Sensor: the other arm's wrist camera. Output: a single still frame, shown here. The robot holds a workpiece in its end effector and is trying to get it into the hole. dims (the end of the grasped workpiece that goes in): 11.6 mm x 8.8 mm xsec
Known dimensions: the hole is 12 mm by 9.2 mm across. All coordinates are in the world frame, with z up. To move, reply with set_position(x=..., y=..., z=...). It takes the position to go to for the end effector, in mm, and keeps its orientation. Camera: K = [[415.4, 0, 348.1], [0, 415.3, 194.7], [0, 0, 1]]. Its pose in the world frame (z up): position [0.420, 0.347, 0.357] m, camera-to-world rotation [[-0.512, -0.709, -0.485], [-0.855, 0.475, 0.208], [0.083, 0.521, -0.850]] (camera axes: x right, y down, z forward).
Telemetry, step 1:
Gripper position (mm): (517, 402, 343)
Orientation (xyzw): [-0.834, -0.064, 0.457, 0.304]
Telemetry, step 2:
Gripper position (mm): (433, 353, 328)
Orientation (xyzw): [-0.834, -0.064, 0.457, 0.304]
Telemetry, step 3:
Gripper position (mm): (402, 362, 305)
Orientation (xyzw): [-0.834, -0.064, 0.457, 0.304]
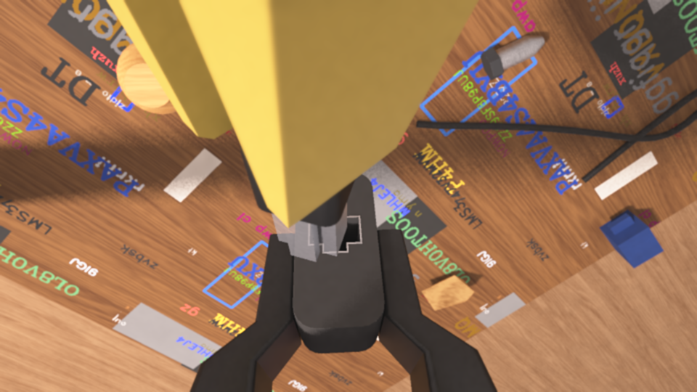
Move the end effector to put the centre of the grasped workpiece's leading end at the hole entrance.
set_position(x=390, y=363, z=289)
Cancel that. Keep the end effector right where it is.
set_position(x=402, y=362, z=305)
